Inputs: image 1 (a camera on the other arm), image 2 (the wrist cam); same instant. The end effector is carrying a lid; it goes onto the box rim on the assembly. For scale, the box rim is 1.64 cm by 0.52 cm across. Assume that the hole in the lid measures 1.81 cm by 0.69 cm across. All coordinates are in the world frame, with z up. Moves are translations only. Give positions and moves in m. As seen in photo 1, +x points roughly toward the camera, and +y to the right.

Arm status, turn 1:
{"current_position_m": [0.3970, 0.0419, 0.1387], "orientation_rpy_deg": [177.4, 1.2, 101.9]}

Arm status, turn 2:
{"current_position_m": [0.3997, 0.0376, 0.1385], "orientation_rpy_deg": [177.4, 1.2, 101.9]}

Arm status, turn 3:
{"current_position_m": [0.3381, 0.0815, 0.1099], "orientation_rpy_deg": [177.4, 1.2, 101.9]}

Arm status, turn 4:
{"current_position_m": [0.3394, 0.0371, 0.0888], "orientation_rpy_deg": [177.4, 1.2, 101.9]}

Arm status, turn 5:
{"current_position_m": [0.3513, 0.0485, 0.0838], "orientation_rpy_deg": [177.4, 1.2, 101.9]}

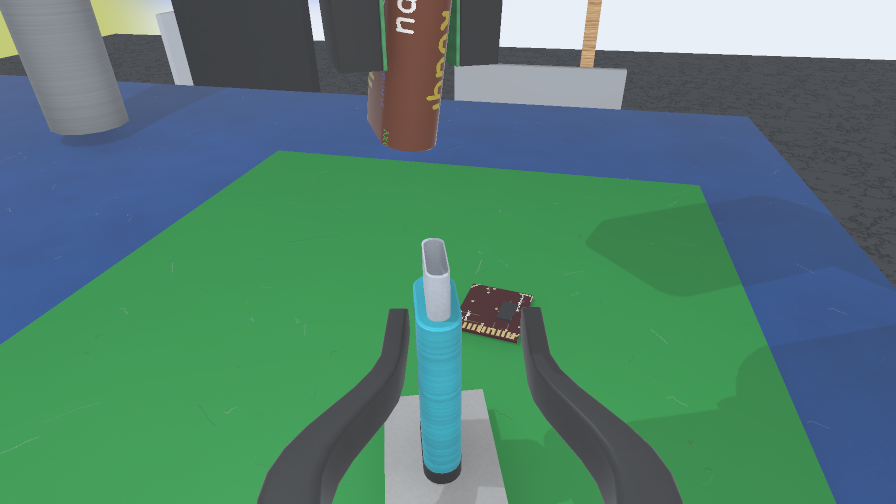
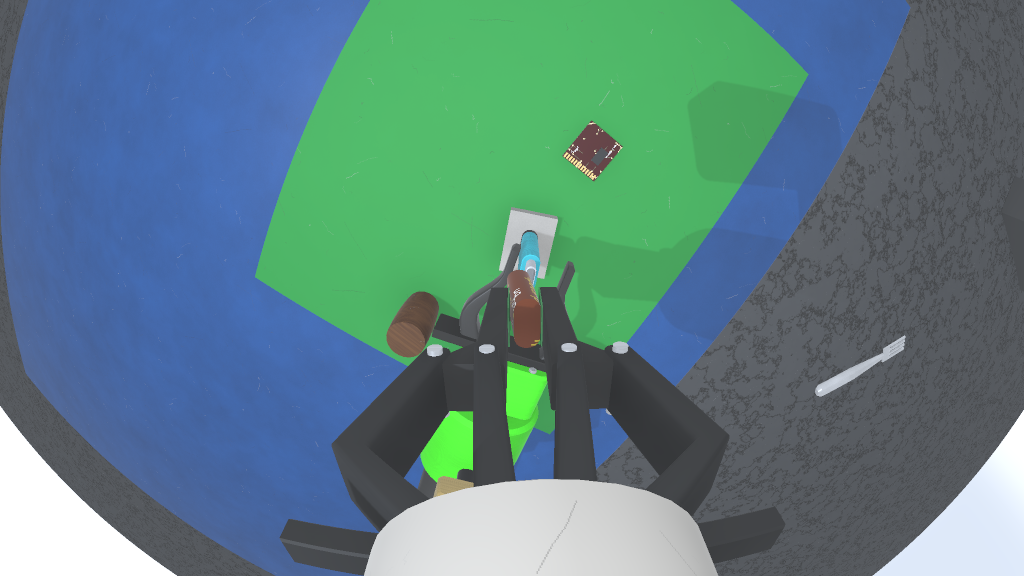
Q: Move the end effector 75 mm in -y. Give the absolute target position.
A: [0.3513, -0.0265, 0.0838]
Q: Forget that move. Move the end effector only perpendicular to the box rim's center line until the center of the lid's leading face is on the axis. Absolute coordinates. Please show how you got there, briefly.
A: Now at [0.3513, 0.0485, 0.0838]
Move by [0.0043, 0.0060, 0.0000]
x: 0.3513 + 0.0043 = 0.3556
y: 0.0485 + 0.0060 = 0.0545
z: 0.0838 + 0.0000 = 0.0838
Final answer: [0.3556, 0.0545, 0.0838]
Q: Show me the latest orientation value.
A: [177.4, 1.2, 101.9]
